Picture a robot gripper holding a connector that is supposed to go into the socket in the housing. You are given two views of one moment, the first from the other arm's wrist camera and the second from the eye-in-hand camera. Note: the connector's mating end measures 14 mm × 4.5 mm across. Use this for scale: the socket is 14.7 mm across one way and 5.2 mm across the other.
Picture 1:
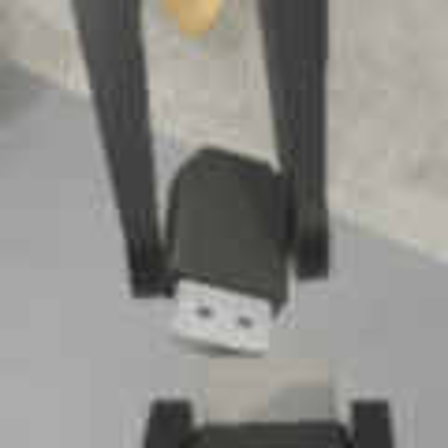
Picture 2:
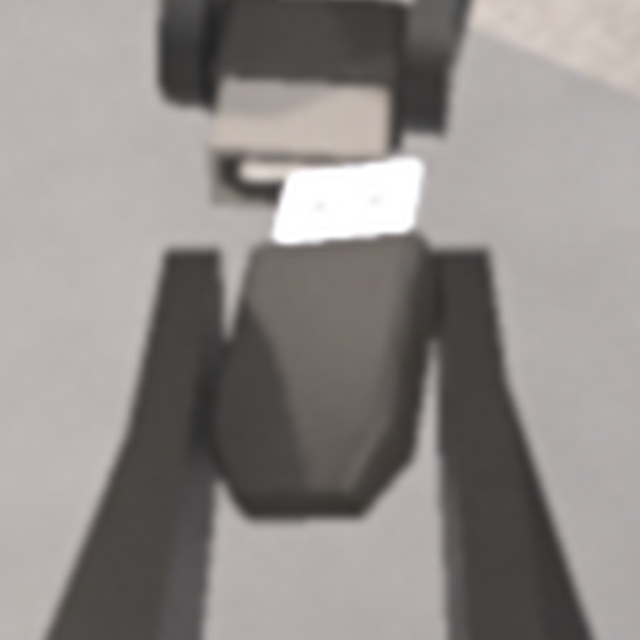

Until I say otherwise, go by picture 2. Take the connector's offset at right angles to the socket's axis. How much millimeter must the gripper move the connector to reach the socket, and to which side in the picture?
6.9 mm to the left
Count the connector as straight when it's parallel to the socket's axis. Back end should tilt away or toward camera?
toward
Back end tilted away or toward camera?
away
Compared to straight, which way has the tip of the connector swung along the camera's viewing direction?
Toward the camera
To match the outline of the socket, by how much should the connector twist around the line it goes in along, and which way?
Clockwise, 21°.
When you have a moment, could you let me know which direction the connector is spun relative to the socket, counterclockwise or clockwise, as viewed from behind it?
Counterclockwise
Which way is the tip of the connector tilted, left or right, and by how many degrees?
Right, 4 degrees
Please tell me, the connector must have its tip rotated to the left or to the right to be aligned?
To the left.
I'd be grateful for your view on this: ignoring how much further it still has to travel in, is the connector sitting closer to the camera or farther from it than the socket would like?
closer
